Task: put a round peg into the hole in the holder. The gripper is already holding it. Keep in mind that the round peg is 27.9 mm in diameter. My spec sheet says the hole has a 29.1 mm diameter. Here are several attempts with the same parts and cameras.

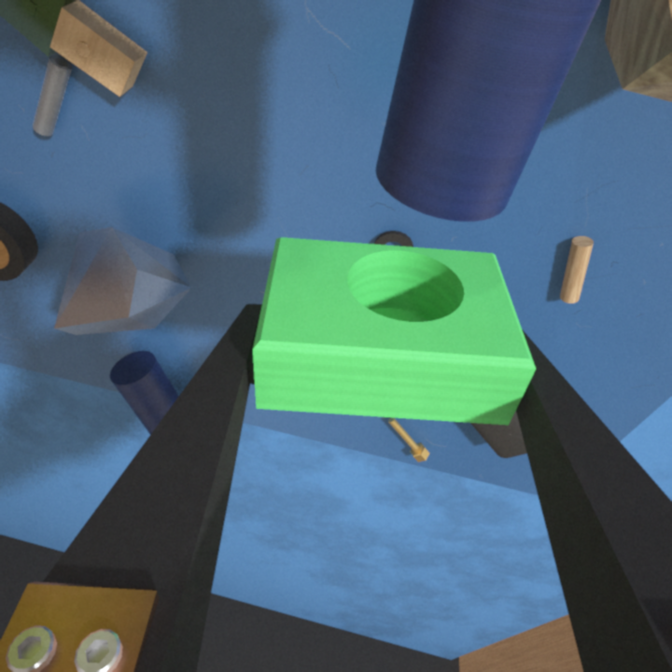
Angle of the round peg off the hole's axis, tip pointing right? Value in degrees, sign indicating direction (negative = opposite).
-6
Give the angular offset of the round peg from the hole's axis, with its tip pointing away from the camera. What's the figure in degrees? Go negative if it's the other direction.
3
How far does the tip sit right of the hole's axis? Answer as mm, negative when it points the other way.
3
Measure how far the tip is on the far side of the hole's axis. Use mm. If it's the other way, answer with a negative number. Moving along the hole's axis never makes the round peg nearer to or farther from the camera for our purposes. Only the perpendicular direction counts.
-3
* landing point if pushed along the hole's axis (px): x=417, y=292
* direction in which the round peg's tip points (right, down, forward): [-0.15, 0.67, 0.73]

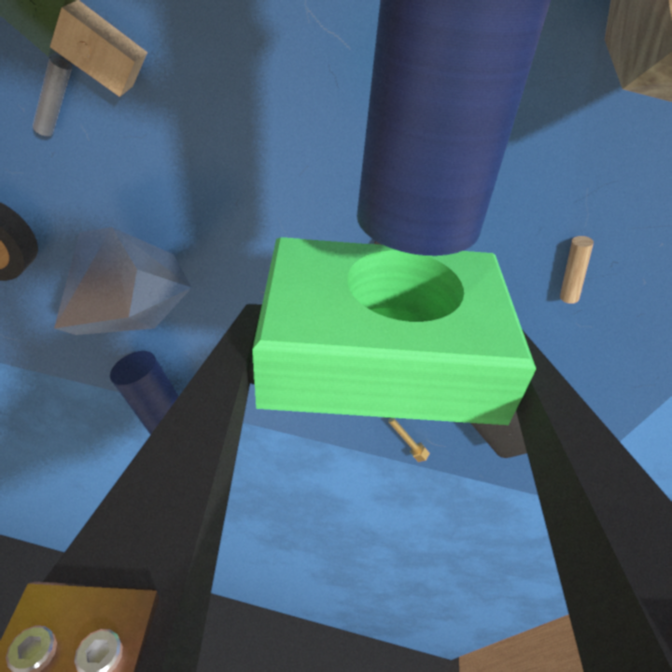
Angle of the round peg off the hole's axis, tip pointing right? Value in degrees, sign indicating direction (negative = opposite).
0
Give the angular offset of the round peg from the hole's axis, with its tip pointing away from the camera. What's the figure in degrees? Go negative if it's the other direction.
0
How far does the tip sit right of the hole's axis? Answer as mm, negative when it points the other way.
0
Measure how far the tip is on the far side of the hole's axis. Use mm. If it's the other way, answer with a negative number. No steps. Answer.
0
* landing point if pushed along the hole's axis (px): x=405, y=283
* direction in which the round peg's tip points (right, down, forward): [-0.07, 0.73, 0.68]

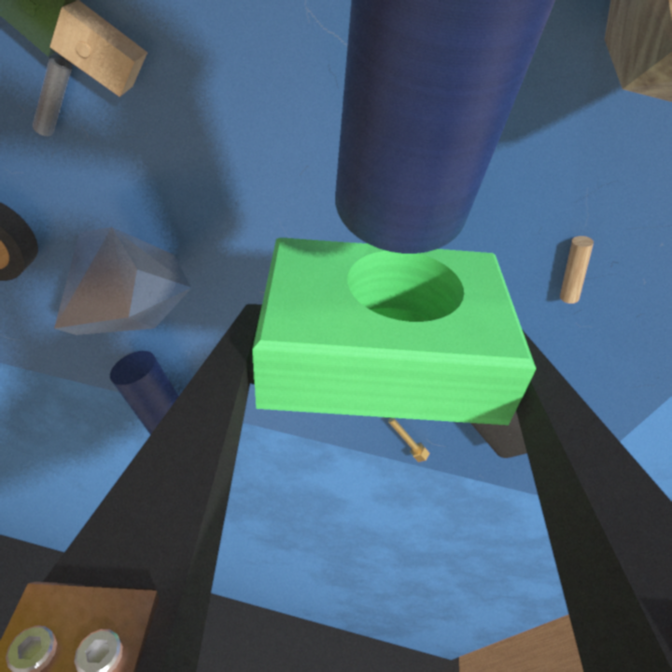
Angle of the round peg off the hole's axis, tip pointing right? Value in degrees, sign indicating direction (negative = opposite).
-3
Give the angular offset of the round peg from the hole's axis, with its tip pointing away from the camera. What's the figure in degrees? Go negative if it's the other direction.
16
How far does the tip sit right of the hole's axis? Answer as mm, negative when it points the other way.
-4
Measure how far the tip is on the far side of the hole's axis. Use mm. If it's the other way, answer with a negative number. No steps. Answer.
-6
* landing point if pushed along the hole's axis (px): x=385, y=293
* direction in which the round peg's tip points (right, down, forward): [-0.06, 0.51, 0.86]

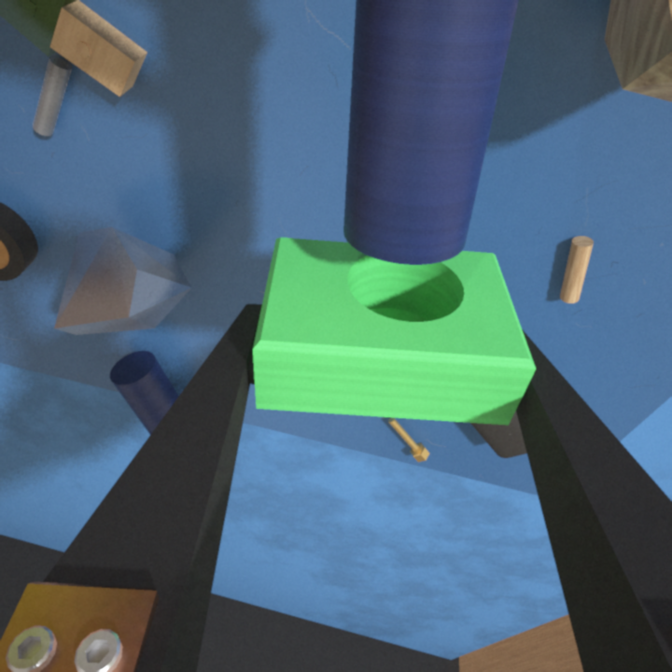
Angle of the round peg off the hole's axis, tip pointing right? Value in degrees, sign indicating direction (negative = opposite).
3
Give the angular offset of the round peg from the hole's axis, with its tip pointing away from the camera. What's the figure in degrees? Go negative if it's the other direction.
-4
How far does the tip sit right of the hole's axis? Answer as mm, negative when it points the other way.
-3
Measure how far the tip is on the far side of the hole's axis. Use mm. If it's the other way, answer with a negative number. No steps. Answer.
-1
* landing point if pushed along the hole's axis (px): x=395, y=283
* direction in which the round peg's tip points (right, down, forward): [-0.04, 0.79, 0.62]

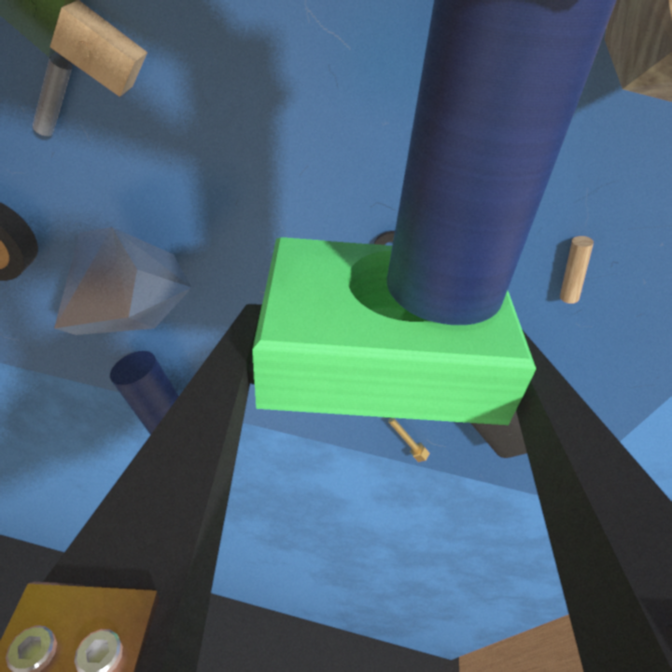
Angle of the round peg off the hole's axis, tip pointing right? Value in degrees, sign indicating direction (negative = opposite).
0
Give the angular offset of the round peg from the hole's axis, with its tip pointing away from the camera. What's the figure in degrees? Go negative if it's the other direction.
0
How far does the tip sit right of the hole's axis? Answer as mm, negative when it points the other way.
9
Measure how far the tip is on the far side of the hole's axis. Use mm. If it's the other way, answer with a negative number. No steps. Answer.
-2
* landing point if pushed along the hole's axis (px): x=442, y=295
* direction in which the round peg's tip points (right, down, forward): [-0.07, 0.73, 0.68]

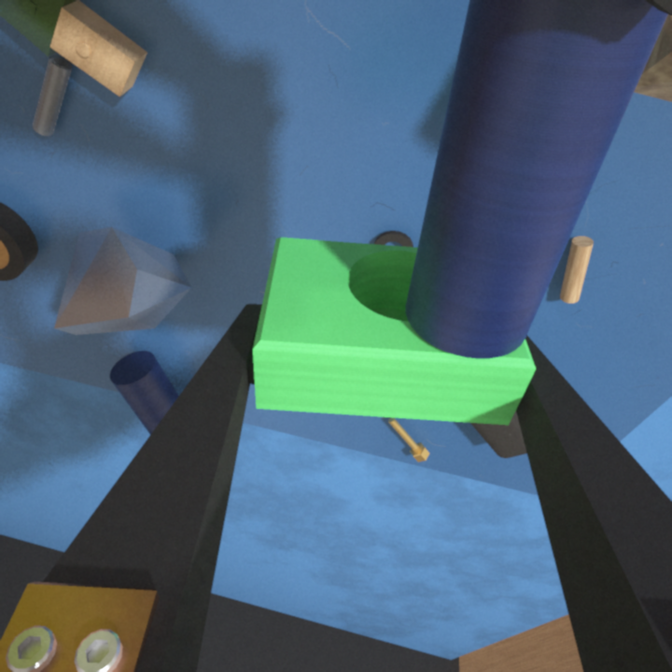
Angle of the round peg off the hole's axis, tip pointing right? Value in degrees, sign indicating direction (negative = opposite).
0
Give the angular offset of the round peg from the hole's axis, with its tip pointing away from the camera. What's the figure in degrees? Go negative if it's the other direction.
0
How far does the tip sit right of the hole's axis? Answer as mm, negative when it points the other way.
16
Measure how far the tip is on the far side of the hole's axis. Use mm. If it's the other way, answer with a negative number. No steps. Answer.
-8
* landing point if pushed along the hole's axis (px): x=464, y=319
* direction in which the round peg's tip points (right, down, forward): [-0.07, 0.73, 0.68]
